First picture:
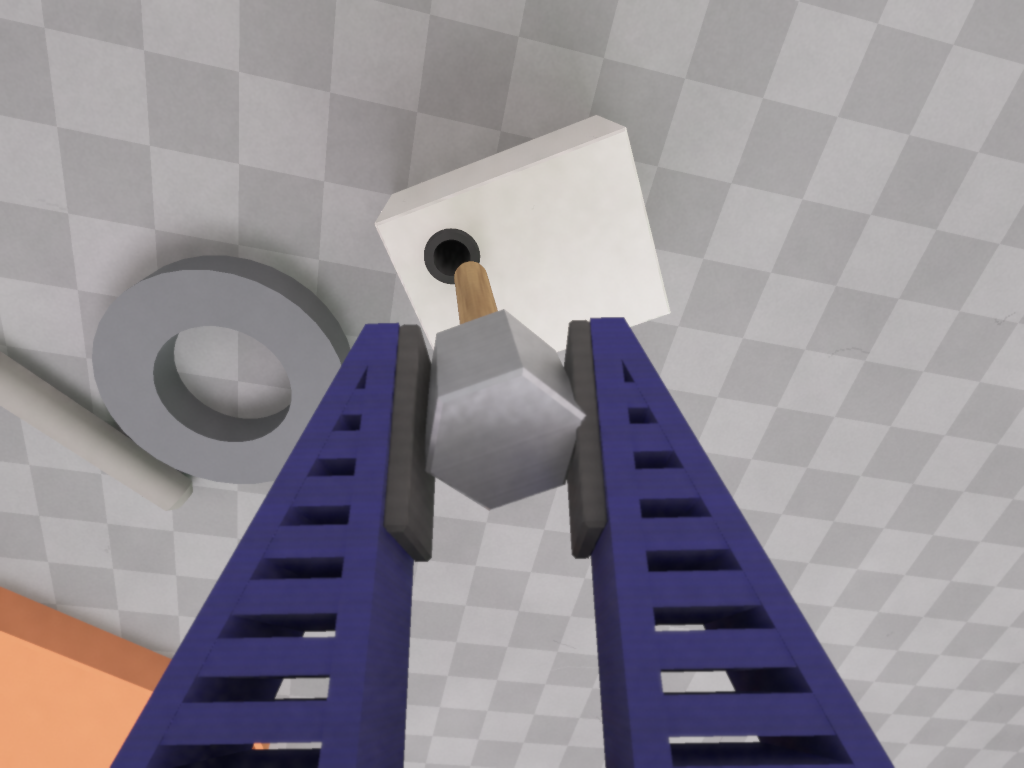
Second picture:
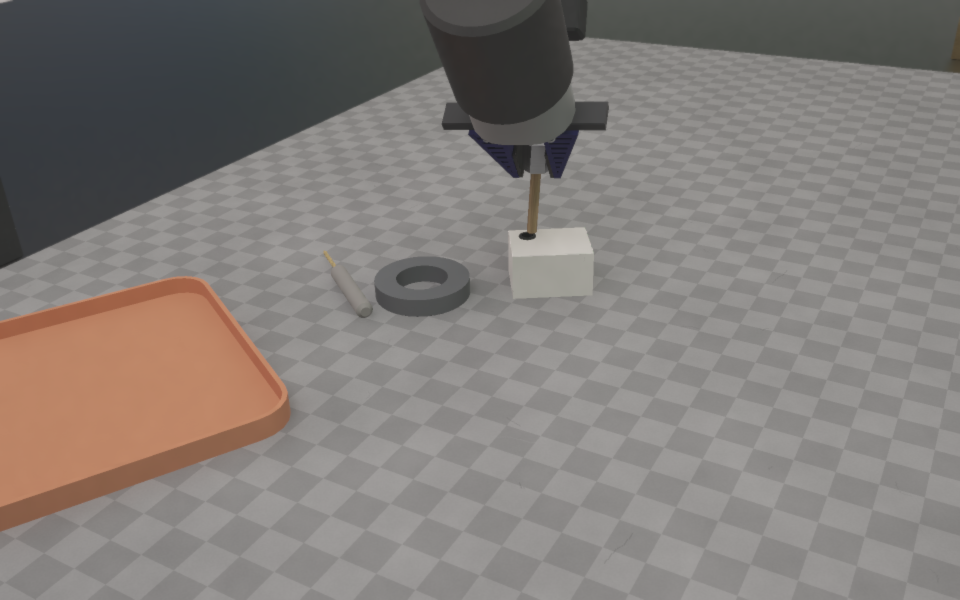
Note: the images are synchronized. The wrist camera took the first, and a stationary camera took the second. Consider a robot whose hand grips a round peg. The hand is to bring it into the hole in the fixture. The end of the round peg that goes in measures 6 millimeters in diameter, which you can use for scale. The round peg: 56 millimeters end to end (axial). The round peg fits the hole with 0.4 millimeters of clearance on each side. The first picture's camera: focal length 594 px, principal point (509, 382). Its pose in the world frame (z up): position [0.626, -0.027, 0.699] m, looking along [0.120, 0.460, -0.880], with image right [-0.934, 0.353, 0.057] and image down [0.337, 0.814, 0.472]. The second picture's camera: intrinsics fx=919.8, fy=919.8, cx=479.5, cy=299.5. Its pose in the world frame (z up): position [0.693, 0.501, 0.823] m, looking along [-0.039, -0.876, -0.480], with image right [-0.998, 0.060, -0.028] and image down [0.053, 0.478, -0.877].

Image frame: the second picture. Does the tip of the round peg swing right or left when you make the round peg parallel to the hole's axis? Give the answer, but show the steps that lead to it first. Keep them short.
Tip at (531, 231)
50 mm back along its center line: (537, 151)
If it were straight, that would be at (531, 151)
The difference has a component of 5.7 px right
At about 1.76 px/mm, that's 5.7 / 1.76 = 3.2 mm
Its tail end leans asin(3.2 / 50) = 4° that way, so its tip points left
=> Right
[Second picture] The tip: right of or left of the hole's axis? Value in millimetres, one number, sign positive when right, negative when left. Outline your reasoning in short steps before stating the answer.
Tip at (531, 231), hole at (527, 234)
Gap along the axis ≈ 3.5 mm
Pushed straight in, it lands at (531, 237)
Its miss has a component of 4.4 px right
Scale that way ≈ 1.68 px/mm
Offset = 4.4 / 1.68 = 2.6 mm
=> 2.6
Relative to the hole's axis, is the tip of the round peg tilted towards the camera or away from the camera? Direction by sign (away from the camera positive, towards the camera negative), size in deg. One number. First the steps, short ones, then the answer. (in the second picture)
Tip at (531, 231)
50 mm back along its center line: (537, 151)
If it were straight, that would be at (531, 151)
The difference has a component of 0.1 px away from the camera
At about 0.6 px/mm, that's 0.1 / 0.6 = 0.2 mm
Its tail end leans asin(0.2 / 50) = 0° that way
=> 0
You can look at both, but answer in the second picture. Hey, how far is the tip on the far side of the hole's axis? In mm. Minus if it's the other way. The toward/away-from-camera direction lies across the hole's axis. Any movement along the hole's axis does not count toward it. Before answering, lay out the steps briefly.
The second picture: tip at (531, 231), hole at (527, 234)
The first picture: tip at (470, 277), hole at (451, 258)
Let g be the gap along the axis, d the offset away from the second picture's camera, and s the offset to the right in the second picture
s ≈ 2.6 mm
In the second picture it looks 1.7 mm out along the axis: 0.91 g + 0.42 d = 1.7
In the first picture it looks 2.9 mm out along the axis: 0.28 g - 0.88 d - 0.37 s = 2.9
Solving: g = 3.4 mm, d = -3.3 mm
=> -3.3
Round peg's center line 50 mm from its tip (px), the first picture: (499, 415)
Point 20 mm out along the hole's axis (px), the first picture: (448, 295)
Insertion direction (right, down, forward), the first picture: [-0.06, -0.47, 0.88]
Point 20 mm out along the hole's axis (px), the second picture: (527, 204)
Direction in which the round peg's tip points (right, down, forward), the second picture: [-0.04, 0.88, 0.48]
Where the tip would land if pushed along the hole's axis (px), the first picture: (470, 271)
